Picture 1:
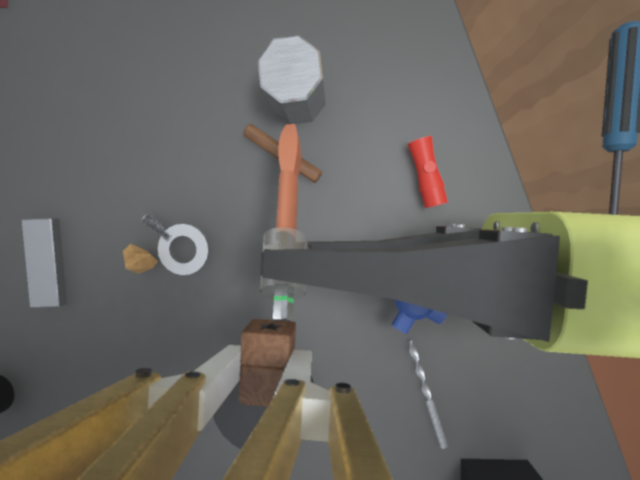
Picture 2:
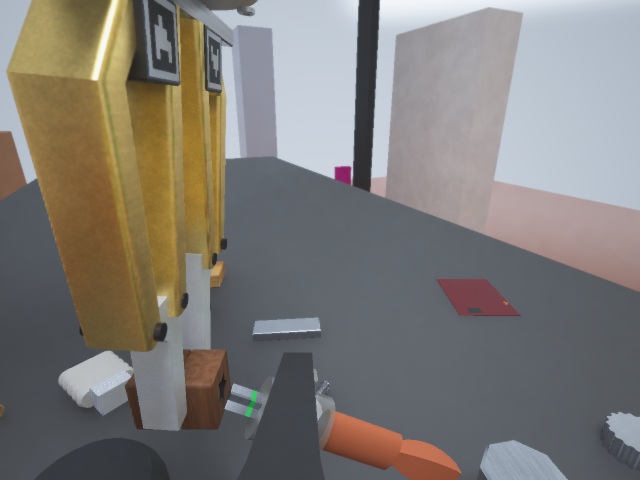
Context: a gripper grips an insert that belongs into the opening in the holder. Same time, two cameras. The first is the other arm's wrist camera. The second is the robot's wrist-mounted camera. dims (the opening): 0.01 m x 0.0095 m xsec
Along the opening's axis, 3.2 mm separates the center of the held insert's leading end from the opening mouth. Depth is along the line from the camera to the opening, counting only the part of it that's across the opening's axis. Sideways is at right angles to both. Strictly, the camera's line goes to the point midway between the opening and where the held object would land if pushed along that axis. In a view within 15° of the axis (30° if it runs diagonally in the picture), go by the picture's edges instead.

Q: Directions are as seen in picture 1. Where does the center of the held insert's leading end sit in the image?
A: (281, 320)

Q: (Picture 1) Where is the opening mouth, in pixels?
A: (270, 326)

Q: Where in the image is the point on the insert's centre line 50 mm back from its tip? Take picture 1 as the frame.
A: (287, 213)

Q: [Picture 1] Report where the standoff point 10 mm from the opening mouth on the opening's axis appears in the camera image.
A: (271, 302)

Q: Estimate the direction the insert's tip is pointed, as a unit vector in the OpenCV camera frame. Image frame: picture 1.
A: [-0.01, 0.91, -0.41]

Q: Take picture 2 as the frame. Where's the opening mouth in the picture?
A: (222, 387)

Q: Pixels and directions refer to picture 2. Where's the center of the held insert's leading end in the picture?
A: (228, 396)

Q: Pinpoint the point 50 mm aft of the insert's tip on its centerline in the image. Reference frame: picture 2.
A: (349, 437)

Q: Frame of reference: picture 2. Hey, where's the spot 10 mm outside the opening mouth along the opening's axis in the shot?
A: (249, 387)

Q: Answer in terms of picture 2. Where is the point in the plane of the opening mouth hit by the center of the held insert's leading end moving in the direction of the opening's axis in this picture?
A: (219, 396)

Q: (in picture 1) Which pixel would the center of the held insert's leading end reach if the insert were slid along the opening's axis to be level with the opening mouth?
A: (281, 327)

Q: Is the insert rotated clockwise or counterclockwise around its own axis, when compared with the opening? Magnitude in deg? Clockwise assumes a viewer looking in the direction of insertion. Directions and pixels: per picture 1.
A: clockwise, 6°

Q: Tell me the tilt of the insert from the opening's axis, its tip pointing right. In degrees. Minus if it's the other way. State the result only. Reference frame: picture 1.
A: -1

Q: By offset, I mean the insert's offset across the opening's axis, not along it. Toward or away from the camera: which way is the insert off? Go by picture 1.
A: Toward the camera

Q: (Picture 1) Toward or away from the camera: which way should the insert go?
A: Away from the camera

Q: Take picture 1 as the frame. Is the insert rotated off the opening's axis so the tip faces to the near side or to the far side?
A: near side

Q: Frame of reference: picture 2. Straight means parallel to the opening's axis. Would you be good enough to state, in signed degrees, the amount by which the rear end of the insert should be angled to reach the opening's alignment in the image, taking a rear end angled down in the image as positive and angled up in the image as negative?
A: -17°

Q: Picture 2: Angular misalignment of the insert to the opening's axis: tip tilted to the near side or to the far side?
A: near side
